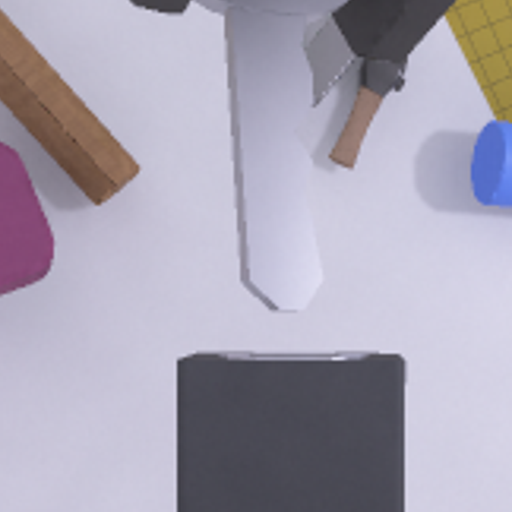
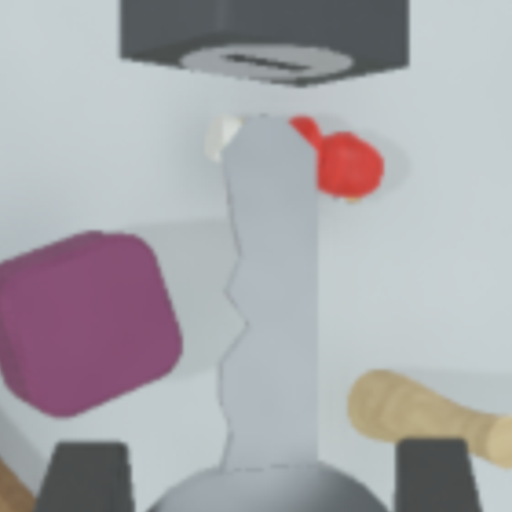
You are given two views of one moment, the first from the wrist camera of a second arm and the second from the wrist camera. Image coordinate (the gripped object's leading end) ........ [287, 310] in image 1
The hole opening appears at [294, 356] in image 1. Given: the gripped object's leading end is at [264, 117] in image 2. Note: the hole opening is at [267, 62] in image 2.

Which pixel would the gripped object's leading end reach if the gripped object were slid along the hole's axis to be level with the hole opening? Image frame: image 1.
[287, 355]

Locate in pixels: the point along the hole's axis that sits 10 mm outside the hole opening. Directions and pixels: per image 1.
[294, 256]

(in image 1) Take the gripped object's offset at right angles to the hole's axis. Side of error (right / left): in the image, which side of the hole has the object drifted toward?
Left

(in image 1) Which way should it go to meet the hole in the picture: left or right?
Right

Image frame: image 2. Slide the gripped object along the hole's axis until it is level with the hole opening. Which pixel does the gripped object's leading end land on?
[264, 65]

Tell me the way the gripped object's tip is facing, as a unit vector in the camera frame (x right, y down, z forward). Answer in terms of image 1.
[0.07, 1.00, -0.04]

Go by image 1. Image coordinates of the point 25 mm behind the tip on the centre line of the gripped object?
[271, 67]

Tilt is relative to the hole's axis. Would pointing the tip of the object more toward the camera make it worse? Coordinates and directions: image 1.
Yes

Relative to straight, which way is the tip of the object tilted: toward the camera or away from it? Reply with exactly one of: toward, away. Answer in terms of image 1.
toward

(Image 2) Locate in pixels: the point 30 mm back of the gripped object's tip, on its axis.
[265, 462]

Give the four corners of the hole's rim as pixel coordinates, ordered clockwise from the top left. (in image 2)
[216, 57], [235, 53], [315, 67], [296, 71]

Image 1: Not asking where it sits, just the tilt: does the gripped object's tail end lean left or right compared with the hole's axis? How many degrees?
Left, 3.9 degrees

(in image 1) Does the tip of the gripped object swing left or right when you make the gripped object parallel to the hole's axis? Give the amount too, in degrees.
Left, 3.9 degrees

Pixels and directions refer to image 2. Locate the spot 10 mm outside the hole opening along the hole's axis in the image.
[266, 177]

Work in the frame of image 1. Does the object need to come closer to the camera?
Yes.

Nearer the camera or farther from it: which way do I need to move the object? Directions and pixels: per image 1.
Nearer the camera.

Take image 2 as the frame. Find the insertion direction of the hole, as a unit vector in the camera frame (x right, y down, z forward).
[-0.01, -0.99, 0.11]

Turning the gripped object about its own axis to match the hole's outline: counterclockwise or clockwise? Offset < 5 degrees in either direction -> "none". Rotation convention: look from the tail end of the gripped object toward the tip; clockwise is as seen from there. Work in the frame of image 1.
Clockwise

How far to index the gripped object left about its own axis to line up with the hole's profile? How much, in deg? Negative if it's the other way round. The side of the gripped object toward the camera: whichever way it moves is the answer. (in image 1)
27.8
